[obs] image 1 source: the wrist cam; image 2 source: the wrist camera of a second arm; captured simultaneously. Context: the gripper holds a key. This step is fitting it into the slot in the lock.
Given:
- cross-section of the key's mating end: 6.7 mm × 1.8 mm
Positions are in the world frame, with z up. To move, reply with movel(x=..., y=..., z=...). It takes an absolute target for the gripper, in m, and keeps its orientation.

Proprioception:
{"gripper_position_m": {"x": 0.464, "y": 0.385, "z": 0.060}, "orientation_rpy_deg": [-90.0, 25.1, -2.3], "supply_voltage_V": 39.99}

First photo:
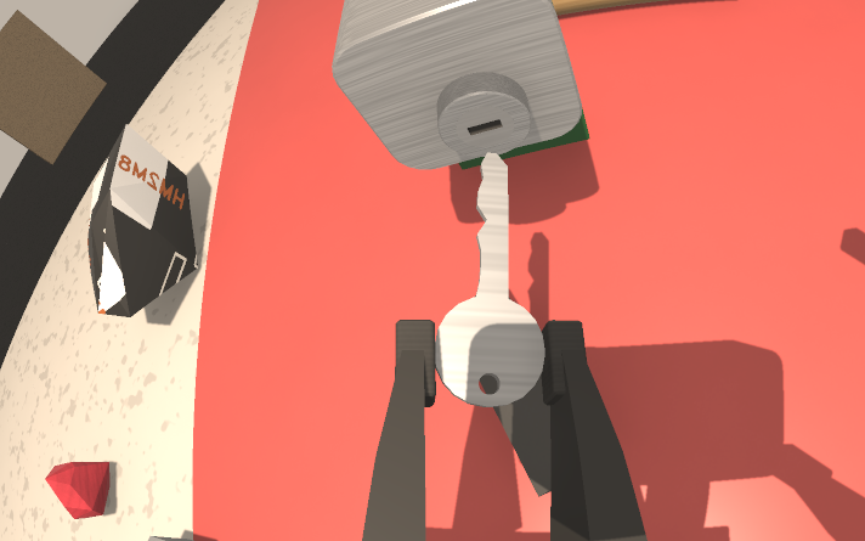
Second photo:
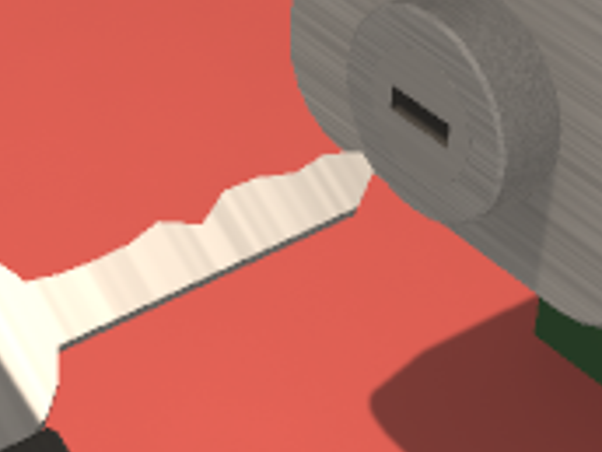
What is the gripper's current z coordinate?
0.060 m

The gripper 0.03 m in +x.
movel(x=0.494, y=0.385, z=0.060)
